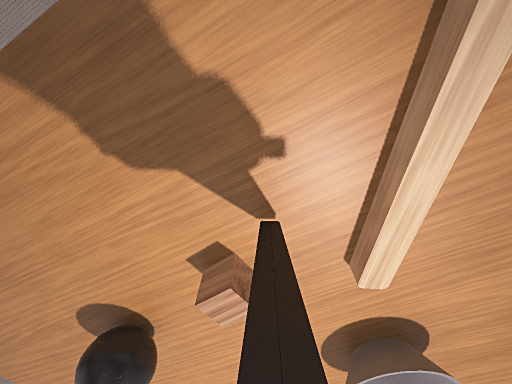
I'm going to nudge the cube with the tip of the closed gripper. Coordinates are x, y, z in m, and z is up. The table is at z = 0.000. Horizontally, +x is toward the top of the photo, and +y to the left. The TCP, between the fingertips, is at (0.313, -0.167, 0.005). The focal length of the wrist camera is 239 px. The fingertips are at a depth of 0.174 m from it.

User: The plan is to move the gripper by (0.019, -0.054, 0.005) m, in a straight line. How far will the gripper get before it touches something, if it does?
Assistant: All the way
